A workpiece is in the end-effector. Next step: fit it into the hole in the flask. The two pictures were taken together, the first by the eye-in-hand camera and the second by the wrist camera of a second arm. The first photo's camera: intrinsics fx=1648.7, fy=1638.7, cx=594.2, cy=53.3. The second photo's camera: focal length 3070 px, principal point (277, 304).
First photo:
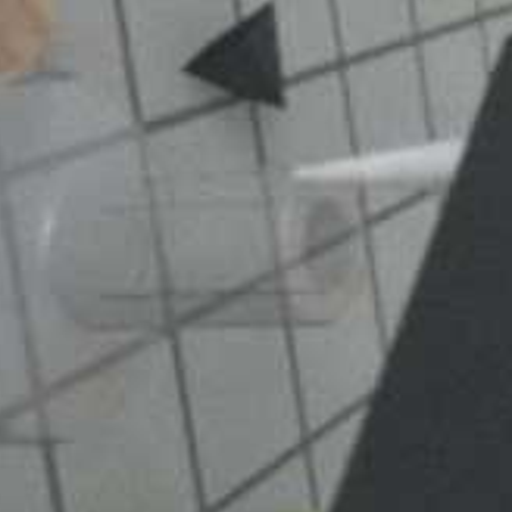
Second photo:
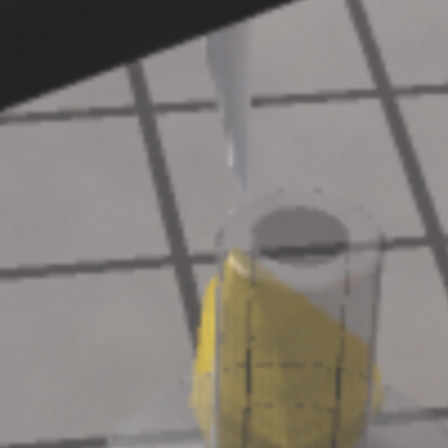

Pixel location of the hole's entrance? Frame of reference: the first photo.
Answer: (328, 244)
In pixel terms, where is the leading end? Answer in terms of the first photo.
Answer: (296, 175)
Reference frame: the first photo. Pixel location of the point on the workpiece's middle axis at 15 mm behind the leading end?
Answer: (439, 166)
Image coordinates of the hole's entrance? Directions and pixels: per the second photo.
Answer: (301, 236)
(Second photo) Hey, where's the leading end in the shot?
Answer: (244, 187)
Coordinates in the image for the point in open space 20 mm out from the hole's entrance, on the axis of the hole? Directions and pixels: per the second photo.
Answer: (311, 44)
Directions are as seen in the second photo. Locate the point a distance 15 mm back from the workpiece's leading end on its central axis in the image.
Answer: (227, 46)
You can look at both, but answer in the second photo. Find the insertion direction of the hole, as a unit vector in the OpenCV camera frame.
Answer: [-0.04, 0.78, 0.63]
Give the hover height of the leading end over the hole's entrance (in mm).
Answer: 0.2 mm
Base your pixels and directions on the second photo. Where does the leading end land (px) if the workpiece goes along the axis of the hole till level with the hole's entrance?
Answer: (244, 189)
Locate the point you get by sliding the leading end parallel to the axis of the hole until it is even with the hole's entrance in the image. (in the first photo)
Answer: (294, 175)
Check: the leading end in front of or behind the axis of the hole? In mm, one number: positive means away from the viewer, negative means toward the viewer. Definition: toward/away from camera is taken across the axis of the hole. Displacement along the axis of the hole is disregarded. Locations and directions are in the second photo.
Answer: 6.4
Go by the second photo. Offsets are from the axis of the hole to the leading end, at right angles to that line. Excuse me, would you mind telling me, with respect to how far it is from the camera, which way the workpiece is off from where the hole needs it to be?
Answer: Too far from the camera
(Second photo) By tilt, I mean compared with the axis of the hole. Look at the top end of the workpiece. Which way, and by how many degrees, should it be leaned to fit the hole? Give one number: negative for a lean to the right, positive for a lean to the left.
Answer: -7°
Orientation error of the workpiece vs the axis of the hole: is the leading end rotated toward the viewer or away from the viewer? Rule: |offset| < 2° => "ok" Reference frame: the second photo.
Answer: ok
